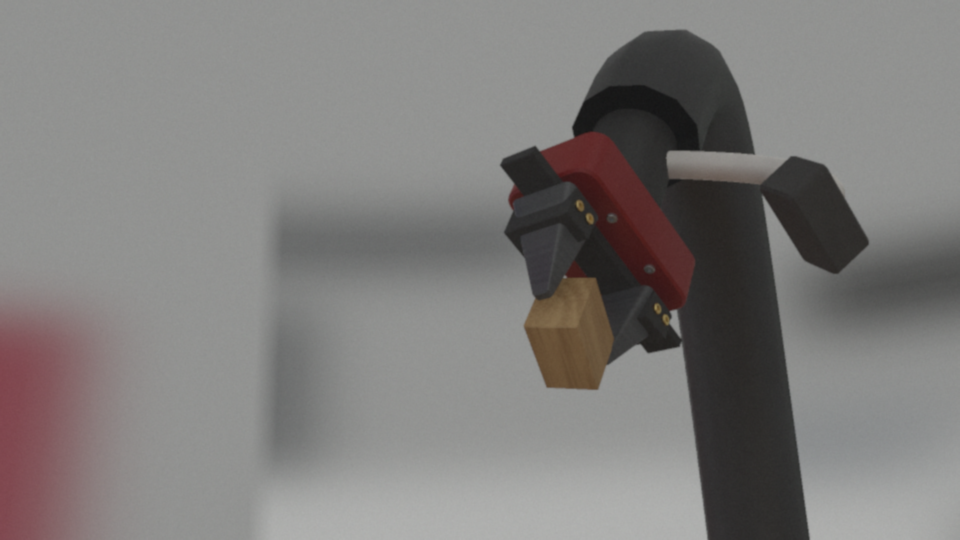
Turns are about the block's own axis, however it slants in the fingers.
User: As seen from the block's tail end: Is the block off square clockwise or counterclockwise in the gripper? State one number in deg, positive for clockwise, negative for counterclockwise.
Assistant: -18
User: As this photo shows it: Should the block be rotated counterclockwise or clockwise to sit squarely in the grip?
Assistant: counterclockwise
